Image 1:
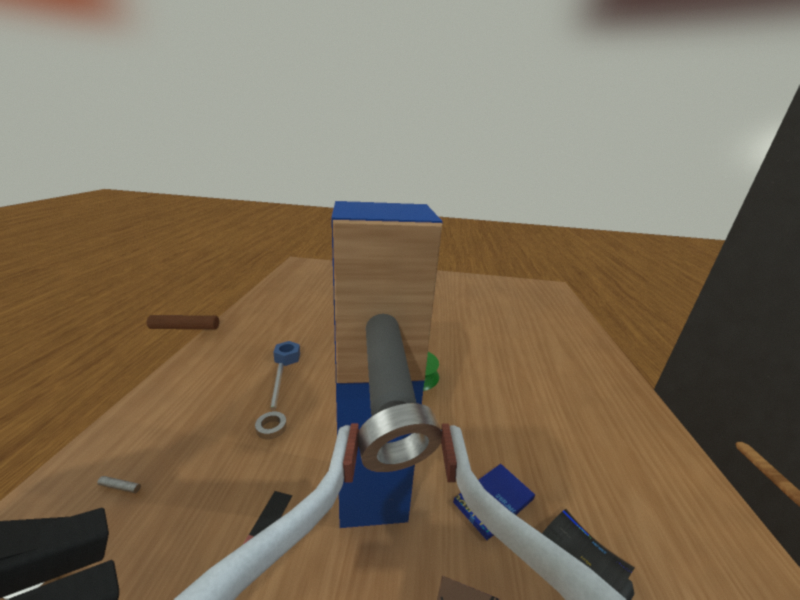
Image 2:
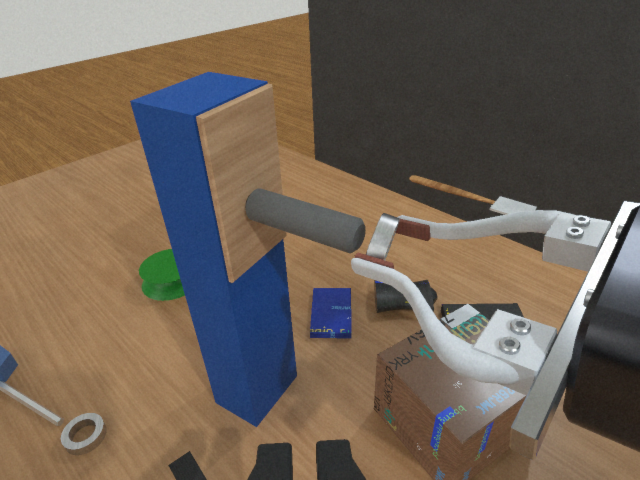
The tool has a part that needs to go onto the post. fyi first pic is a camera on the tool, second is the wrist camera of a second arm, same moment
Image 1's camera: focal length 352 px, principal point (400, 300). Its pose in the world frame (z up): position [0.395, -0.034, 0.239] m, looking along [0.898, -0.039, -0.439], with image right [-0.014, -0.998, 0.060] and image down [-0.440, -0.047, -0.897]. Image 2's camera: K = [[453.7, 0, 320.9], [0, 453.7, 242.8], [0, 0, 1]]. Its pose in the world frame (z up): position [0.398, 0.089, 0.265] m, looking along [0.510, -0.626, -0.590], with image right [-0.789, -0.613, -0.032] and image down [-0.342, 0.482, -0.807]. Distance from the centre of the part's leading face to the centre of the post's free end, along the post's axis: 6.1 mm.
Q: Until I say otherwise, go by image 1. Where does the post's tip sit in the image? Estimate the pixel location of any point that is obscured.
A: (394, 413)
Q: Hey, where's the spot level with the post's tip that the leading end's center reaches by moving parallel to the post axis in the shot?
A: (394, 413)
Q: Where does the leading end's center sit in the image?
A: (396, 428)
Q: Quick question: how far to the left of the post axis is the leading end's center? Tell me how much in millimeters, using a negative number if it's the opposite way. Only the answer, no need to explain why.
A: 0.1
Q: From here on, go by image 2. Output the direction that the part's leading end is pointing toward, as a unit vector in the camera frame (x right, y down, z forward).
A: [-0.92, -0.35, 0.18]
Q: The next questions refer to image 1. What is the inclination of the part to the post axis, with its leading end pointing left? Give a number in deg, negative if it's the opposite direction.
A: 9
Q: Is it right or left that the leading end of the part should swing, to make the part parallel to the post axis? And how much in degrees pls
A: right, 9 degrees
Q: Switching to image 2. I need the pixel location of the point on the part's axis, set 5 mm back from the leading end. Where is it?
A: (384, 245)
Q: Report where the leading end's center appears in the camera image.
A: (372, 241)
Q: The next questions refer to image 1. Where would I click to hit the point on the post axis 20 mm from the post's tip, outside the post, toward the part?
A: (402, 467)
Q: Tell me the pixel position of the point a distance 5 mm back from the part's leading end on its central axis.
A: (401, 442)
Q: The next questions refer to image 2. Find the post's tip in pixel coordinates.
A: (359, 237)
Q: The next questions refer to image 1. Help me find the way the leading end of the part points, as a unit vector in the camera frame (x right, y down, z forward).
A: [-0.29, -0.61, 0.74]
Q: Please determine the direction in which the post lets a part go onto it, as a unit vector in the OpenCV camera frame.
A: [-0.12, -0.44, 0.89]
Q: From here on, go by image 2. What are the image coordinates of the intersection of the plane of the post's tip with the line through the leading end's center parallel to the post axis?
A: (359, 237)
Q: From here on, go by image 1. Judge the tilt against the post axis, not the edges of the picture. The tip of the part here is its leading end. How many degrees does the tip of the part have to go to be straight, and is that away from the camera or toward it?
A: 14°, away from the camera
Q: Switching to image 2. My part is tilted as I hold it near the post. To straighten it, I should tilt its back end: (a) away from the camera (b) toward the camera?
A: b
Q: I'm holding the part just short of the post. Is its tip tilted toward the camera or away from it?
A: Toward the camera.
